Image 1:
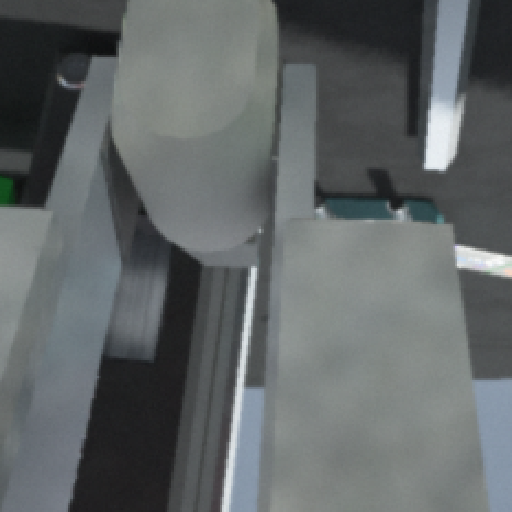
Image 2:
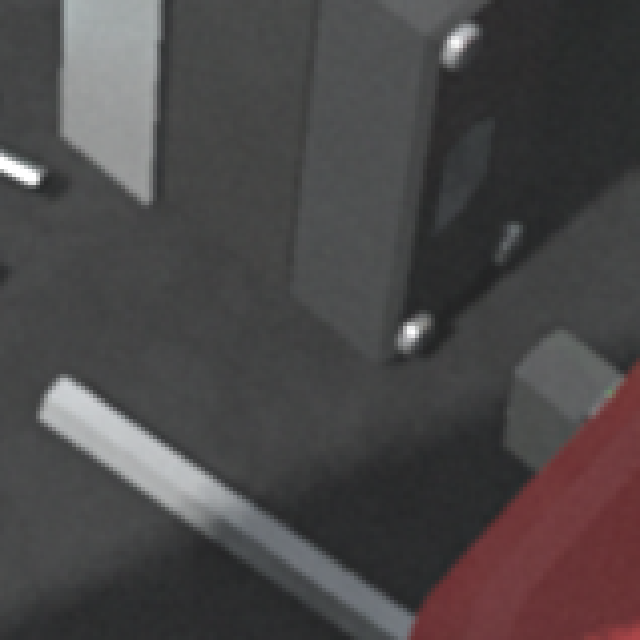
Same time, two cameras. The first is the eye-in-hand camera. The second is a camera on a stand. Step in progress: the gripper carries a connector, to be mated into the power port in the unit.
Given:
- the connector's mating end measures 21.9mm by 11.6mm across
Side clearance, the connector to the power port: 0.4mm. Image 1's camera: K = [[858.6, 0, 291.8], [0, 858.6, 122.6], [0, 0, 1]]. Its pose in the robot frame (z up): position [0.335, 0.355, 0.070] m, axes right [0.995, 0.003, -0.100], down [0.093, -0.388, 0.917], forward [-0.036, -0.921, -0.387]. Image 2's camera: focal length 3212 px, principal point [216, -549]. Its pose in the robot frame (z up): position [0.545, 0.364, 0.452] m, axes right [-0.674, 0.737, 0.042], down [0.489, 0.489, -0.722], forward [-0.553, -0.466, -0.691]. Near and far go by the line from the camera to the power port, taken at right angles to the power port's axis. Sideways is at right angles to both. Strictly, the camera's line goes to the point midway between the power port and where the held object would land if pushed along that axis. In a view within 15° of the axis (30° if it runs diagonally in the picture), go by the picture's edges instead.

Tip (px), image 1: [219, 185]
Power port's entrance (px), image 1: [126, 283]
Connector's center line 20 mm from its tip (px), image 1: [208, 127]
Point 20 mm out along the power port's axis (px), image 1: [100, 252]
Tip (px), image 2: [532, 380]
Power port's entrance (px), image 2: [465, 170]
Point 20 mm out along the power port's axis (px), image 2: [570, 251]
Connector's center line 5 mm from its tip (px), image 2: [559, 402]
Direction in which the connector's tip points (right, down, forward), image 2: [-0.73, -0.50, 0.47]
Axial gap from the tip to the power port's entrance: 26.6 mm
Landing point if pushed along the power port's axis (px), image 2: [393, 269]
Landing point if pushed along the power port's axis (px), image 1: [232, 238]
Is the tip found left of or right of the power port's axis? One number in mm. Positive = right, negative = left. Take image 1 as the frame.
18.1
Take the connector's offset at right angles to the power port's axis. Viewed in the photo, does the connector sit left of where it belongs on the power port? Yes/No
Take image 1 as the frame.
No
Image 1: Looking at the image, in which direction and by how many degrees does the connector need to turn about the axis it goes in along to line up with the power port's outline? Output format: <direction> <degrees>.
clockwise 4
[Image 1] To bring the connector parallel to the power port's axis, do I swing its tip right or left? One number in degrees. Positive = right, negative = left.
1
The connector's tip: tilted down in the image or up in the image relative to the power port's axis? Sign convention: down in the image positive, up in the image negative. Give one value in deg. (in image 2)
-1
